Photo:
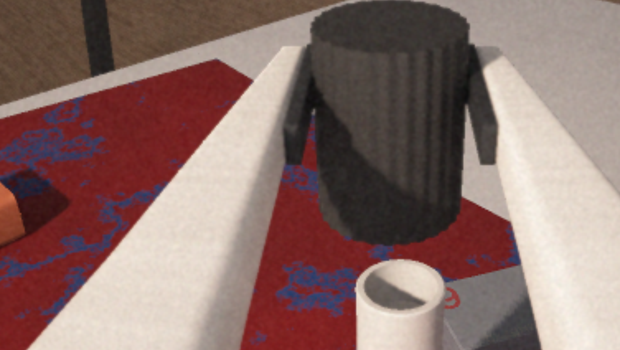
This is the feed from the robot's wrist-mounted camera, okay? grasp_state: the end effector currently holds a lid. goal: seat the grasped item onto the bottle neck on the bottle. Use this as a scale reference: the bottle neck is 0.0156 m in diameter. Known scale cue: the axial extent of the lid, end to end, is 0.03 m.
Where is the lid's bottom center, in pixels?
(390, 203)
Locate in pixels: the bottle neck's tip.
(400, 285)
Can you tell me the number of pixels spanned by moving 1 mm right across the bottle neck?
5.8
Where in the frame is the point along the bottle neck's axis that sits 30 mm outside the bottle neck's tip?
(402, 135)
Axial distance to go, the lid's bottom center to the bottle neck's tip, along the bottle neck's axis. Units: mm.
18.3 mm
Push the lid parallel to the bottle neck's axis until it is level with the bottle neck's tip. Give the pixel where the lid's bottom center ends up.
(390, 289)
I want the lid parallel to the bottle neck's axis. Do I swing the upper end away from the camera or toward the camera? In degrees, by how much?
Away, 1 degree
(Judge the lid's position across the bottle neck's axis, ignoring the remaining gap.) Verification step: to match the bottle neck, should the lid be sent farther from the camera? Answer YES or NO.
YES
